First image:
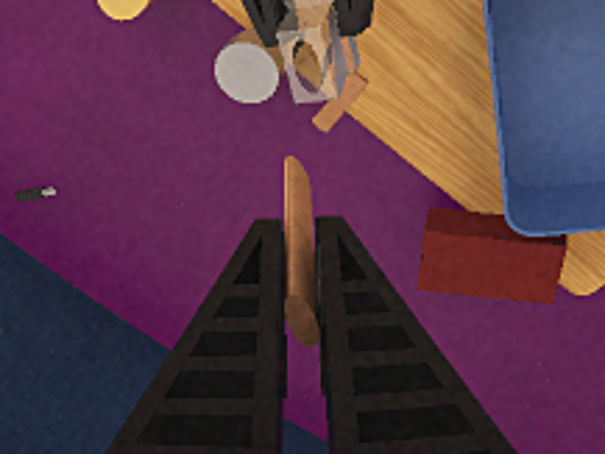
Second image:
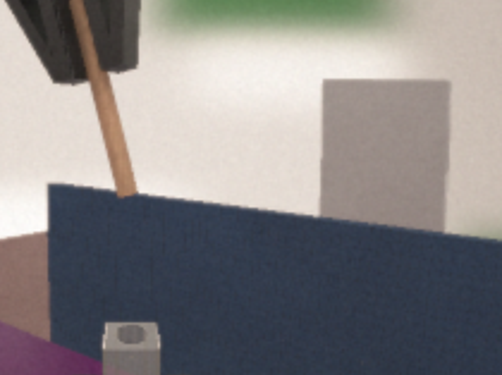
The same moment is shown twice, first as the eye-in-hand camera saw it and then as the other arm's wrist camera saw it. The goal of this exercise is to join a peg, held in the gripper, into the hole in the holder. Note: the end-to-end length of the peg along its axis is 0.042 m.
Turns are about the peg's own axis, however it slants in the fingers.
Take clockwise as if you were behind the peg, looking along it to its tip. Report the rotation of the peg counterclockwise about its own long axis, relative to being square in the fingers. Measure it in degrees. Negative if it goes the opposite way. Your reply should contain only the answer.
15
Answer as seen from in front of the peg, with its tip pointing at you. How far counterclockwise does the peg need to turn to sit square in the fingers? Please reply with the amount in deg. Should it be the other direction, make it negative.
15
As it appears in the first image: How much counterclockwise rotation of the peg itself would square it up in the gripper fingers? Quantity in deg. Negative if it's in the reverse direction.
-15
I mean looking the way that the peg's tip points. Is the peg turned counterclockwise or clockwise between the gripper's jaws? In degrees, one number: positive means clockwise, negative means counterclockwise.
-15
